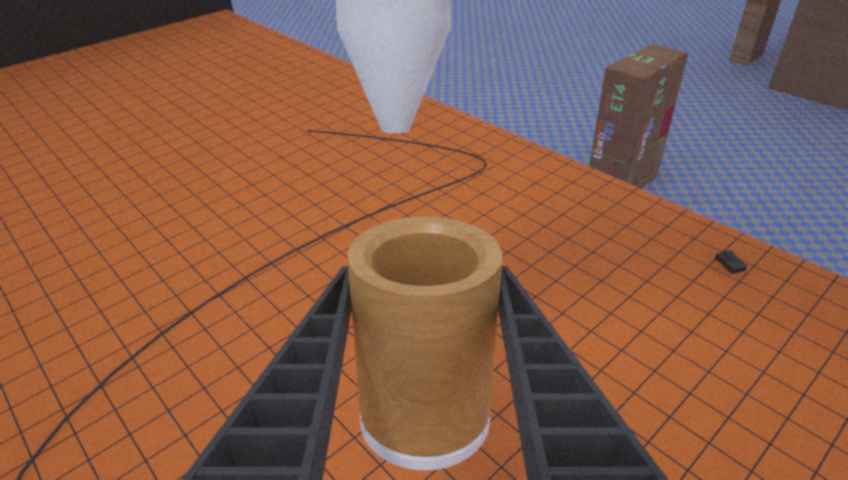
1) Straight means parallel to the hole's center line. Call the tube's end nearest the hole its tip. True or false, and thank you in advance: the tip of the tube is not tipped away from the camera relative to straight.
True
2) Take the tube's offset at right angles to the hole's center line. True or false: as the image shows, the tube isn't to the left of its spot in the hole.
False
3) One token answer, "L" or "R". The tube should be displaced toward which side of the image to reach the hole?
R
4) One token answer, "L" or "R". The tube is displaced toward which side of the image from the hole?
L
